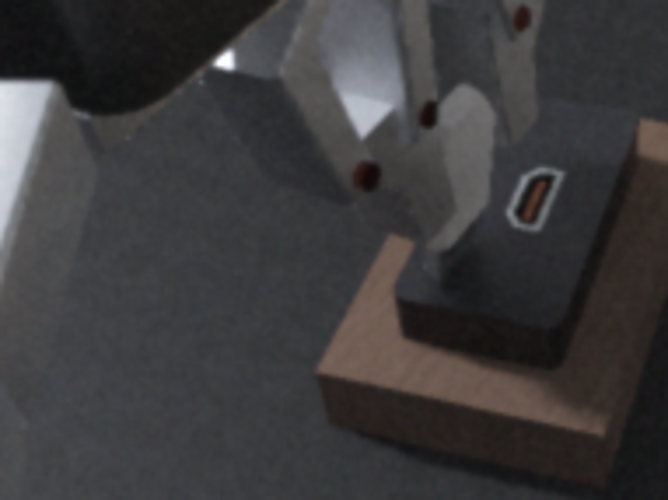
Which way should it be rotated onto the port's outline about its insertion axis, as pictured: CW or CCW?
CCW
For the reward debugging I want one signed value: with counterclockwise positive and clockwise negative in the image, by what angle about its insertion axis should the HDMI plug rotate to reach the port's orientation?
14°
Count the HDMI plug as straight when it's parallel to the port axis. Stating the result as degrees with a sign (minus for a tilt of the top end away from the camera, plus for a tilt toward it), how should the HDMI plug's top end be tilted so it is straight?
-7°
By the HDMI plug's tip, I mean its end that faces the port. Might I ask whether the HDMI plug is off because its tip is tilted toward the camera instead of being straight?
No
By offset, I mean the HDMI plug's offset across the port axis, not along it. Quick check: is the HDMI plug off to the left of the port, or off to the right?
It's off to the left.
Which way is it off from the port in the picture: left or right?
Left
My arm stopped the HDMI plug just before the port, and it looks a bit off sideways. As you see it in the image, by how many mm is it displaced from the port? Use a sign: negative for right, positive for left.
+16.4 mm
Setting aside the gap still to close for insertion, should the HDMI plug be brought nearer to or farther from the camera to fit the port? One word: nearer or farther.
farther
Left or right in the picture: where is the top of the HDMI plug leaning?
Right
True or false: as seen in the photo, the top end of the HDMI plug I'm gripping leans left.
False
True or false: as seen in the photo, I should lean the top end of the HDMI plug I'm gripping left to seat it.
True
